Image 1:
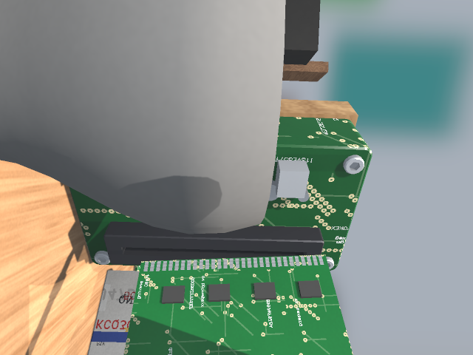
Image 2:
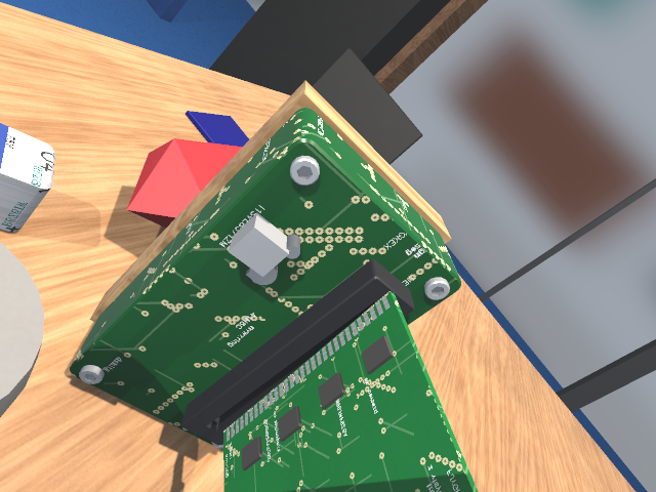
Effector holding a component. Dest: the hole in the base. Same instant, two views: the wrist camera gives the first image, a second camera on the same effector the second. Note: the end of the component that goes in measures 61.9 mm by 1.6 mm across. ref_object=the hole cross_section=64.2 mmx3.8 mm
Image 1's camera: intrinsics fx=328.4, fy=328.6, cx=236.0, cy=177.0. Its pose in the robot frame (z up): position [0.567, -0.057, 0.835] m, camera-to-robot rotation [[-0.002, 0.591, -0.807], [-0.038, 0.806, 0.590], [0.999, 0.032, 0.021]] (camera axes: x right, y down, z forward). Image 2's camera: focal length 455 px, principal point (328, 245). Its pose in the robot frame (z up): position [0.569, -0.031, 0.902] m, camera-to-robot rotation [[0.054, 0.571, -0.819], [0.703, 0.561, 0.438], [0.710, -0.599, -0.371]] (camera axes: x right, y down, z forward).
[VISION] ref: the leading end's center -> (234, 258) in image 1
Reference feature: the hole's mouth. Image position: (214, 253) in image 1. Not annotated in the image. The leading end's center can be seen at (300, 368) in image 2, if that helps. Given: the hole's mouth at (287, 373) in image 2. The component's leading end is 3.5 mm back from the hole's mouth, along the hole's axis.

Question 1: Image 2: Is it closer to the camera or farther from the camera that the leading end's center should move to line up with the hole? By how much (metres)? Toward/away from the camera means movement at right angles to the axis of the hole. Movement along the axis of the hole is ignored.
farther, 0.0061 m
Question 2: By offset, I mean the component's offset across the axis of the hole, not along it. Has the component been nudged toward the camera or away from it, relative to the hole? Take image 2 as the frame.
Toward it
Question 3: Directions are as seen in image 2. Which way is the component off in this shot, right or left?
It's off to the right.
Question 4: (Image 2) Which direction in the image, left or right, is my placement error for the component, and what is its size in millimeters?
Right, 3.4 mm
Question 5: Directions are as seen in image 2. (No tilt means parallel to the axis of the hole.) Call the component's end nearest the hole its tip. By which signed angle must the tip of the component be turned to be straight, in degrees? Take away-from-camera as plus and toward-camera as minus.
+4°
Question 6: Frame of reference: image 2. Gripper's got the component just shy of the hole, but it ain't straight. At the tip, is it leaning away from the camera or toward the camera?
Toward
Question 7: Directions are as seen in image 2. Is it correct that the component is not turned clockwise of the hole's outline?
Yes
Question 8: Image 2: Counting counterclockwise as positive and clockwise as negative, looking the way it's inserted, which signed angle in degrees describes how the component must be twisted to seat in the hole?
-2°
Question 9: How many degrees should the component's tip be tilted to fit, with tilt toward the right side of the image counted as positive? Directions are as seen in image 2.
9°
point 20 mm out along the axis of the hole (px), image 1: (210, 304)
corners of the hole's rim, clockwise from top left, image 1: (121, 247), (306, 252), (305, 259), (122, 255)
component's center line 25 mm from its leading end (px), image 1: (237, 335)
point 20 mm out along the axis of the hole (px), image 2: (283, 443)
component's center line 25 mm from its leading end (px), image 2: (317, 467)
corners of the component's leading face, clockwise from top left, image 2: (225, 428), (386, 293), (390, 296), (230, 429)
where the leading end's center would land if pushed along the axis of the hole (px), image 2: (301, 357)
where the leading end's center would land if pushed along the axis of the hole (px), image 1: (234, 251)
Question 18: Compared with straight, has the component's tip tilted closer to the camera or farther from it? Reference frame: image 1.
Closer to the camera.
